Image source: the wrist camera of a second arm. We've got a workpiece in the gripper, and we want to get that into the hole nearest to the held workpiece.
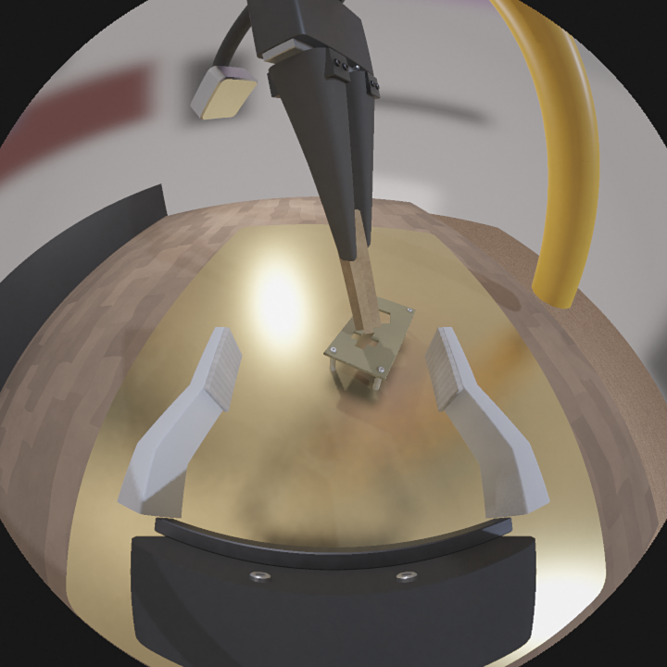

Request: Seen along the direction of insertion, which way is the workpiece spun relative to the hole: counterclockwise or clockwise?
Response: It's spun counterclockwise.
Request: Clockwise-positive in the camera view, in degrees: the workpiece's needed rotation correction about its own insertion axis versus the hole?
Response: 25.5°
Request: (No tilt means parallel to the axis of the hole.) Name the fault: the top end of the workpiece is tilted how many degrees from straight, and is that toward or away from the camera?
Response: 6.7 degrees away from the camera
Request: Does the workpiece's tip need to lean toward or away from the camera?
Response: It needs to lean away from the camera.
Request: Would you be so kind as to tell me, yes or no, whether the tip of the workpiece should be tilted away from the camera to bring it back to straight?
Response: Yes
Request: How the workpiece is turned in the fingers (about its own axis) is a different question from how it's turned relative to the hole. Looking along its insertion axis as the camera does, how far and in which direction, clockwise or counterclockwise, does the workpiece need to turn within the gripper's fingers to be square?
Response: It needs to turn 26.5° clockwise in the fingers.
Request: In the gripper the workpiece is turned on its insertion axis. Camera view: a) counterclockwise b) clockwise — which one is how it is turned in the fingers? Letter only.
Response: a
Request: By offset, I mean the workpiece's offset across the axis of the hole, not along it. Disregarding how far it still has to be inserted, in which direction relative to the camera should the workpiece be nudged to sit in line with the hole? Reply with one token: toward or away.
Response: toward
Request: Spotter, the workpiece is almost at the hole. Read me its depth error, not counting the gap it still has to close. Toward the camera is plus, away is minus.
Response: -5.5 mm
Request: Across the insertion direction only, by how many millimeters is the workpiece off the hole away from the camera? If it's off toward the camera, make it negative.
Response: +5.5 mm
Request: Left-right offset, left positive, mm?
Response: -1.6 mm
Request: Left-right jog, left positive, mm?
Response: 1.6 mm
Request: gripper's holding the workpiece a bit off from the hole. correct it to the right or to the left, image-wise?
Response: to the left
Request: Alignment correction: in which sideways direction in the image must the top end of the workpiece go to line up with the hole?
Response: Right
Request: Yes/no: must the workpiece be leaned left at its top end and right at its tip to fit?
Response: no
